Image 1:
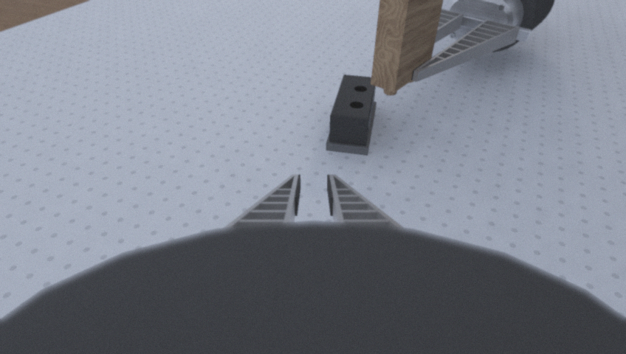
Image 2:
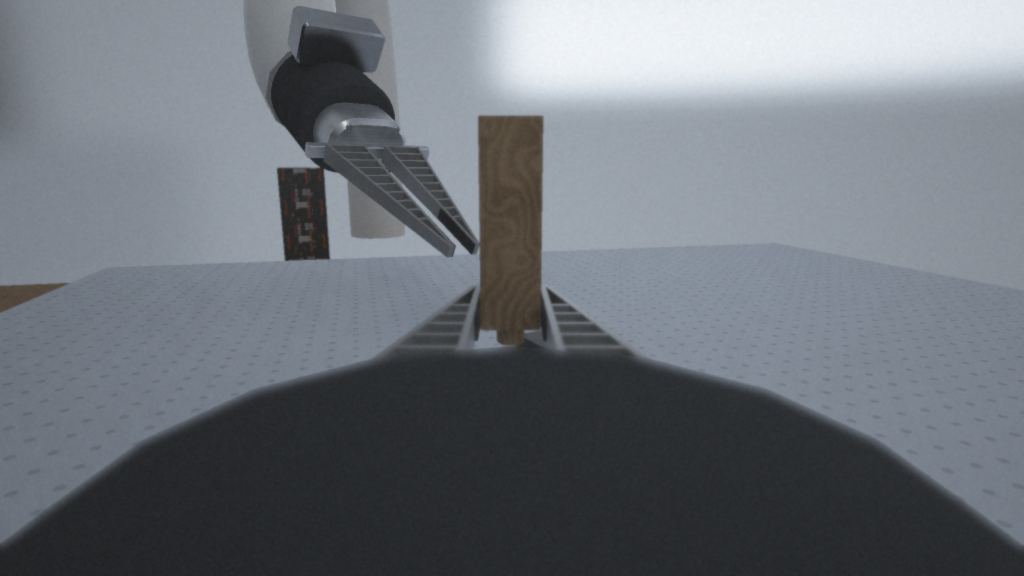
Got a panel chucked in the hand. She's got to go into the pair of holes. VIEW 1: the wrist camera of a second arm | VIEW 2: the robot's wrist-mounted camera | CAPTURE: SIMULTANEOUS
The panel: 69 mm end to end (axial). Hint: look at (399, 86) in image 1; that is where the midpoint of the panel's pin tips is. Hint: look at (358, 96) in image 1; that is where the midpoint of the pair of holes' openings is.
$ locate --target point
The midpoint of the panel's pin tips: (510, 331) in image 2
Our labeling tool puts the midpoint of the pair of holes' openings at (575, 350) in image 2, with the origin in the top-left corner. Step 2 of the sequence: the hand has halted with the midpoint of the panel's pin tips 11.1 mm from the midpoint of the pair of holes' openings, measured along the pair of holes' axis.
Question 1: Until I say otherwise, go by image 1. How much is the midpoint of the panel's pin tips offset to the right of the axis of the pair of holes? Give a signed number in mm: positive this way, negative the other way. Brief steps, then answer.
Lower end at (399, 86), pair of holes at (358, 96)
Gap along the axis ≈ 11.1 mm
Pushed straight in, it lands at (397, 100)
Its miss has a component of 38.7 px to the right
Scale that way ≈ 1.43 px/mm
Offset = 38.7 / 1.43 = 27.1 mm
Answer: 27.1
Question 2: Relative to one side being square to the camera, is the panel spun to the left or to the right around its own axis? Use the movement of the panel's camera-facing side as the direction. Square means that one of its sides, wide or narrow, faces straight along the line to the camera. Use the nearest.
left
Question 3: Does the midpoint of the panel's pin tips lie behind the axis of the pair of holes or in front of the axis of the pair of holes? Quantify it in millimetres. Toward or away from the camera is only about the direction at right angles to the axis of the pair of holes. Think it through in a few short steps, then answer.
Image 1: lower end at (399, 86), pair of holes at (358, 96)
Image 2: lower end at (510, 331), pair of holes at (575, 350)
Let g be the gap along the axis, d the offset away from image 1's camera, and s the offset to the right in image 1
s ≈ 27.2 mm
In image 1 it looks 8.6 mm out along the axis: 0.88 g + 0.47 d - 0.02 s = 8.6
In image 2 it looks 5.5 mm out along the axis: 0.95 g - 0.26 d - 0.2 s = 5.5
Solving: g = 11.1 mm, d = -1.4 mm
Answer: 1.4 mm in front
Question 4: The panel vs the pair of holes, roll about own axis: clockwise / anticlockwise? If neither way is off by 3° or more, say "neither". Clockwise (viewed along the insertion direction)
clockwise
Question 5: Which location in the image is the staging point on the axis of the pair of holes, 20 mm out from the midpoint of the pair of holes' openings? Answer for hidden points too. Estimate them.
(360, 70)
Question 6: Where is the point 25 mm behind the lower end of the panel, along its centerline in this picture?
(404, 51)
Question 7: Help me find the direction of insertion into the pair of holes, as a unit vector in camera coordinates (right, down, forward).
[0.00, 0.77, 0.64]
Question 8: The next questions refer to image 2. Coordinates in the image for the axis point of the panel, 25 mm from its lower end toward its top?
(510, 259)
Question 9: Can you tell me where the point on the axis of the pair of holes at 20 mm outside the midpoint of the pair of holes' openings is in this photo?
(577, 297)
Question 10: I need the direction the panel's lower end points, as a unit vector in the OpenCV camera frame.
[0.00, 0.97, 0.23]
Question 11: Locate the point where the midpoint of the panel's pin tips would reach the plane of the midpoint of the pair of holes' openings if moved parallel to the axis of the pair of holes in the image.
(510, 361)
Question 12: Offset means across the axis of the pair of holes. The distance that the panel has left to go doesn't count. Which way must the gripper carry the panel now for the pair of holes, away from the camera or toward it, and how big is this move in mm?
Away from the camera, 14.0 mm.
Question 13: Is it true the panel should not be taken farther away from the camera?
No
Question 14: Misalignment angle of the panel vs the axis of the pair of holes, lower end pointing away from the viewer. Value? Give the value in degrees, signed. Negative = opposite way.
0
